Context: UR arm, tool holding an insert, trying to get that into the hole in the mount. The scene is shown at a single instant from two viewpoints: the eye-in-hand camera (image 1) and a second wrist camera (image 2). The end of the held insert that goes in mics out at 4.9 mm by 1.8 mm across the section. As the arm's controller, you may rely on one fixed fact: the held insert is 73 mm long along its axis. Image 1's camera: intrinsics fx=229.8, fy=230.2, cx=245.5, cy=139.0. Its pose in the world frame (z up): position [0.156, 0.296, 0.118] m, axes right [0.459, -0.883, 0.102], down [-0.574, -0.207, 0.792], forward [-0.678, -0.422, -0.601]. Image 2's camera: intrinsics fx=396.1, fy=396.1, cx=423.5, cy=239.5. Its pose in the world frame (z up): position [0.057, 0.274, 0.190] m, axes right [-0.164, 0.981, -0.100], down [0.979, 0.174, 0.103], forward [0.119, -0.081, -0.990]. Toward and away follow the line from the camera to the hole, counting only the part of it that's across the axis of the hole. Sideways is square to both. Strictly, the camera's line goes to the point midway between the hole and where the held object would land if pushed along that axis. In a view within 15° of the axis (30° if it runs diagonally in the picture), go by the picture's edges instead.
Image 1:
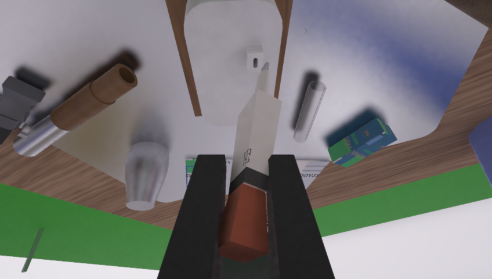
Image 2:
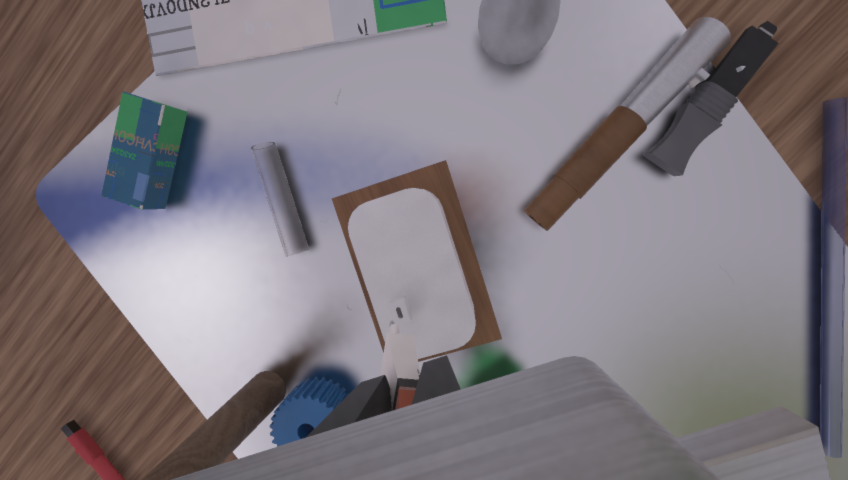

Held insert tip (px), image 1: [265, 66]
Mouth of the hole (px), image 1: [255, 63]
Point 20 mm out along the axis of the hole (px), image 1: [262, 93]
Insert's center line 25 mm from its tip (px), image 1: [259, 104]
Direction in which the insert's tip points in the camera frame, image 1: [0.13, -0.73, 0.67]
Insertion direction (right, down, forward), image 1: [-0.10, -0.79, 0.60]
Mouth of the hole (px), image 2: [399, 312]
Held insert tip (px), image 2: [391, 326]
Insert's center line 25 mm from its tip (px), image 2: [396, 350]
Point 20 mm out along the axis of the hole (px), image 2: [390, 328]
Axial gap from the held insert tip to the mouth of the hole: 6.7 mm
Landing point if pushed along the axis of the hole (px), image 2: [394, 321]
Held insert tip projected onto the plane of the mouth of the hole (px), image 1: [263, 57]

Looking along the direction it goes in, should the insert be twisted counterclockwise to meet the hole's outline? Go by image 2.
Yes.

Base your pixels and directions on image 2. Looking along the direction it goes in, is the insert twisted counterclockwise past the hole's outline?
No.

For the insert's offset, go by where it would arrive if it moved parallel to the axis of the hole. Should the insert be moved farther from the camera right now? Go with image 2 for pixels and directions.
No

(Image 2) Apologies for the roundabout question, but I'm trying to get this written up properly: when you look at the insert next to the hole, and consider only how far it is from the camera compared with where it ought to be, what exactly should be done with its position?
Move it closer to the camera

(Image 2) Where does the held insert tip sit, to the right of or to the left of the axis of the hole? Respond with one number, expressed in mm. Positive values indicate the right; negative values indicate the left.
-0.2

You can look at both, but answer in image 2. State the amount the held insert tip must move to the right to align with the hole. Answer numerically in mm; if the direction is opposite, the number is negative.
0.2

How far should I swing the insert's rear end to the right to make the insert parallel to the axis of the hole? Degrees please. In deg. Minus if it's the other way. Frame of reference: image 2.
-13

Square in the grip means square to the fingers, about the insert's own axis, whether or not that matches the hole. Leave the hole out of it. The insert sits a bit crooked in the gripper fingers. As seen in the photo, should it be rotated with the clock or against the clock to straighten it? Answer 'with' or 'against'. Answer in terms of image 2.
against

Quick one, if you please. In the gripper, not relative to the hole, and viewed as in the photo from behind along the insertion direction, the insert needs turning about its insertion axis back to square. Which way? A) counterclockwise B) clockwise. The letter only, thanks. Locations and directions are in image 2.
A

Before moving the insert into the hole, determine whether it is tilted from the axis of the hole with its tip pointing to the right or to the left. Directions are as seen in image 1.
Right
